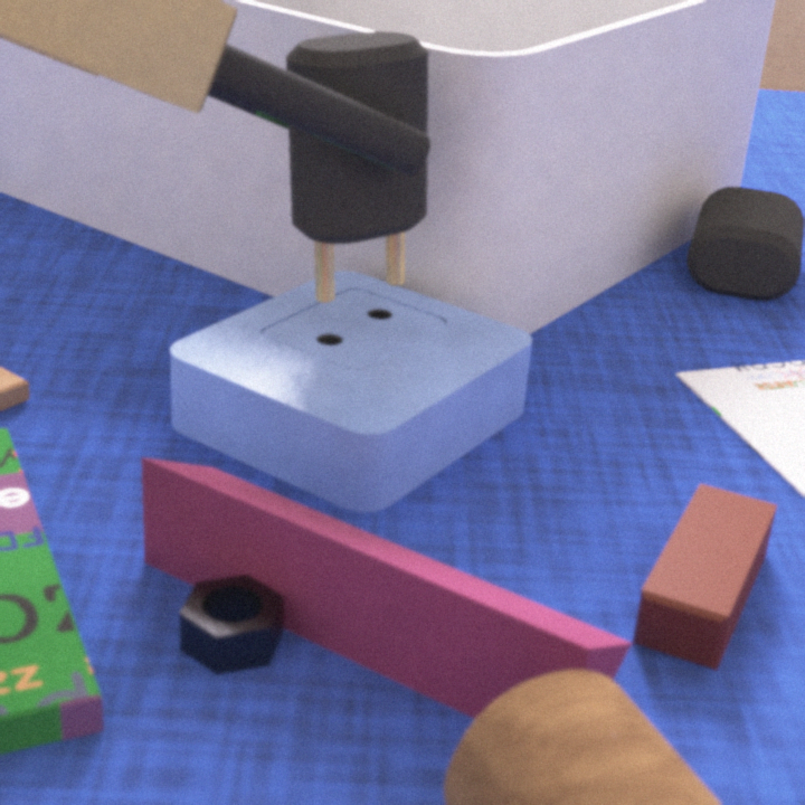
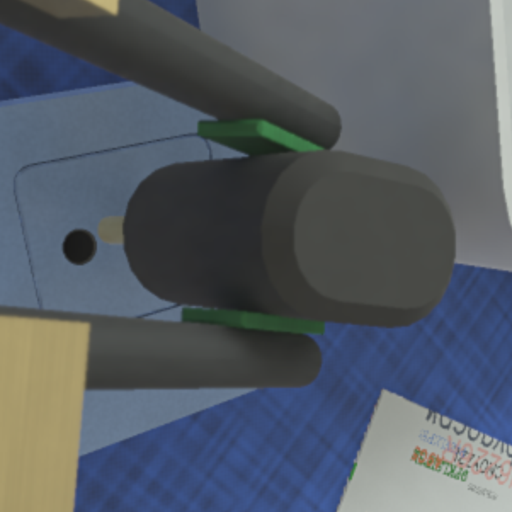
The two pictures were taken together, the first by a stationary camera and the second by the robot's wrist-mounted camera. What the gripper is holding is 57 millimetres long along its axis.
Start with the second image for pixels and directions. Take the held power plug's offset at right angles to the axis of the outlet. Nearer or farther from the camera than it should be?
farther
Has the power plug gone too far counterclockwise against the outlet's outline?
No
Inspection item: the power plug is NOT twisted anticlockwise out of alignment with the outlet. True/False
True
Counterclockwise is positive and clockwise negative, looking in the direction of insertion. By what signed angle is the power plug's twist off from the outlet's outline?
-20°
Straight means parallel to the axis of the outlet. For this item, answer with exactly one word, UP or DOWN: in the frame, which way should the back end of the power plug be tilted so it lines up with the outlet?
DOWN
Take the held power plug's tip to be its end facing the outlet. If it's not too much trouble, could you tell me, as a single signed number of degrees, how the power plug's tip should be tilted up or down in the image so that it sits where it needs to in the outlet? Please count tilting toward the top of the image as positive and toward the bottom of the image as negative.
+4°
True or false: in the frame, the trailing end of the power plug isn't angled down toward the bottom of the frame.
True
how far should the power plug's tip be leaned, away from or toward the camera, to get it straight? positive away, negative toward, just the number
-2°
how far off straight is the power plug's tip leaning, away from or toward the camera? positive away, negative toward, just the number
+2°
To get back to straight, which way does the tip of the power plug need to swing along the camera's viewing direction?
Toward the camera
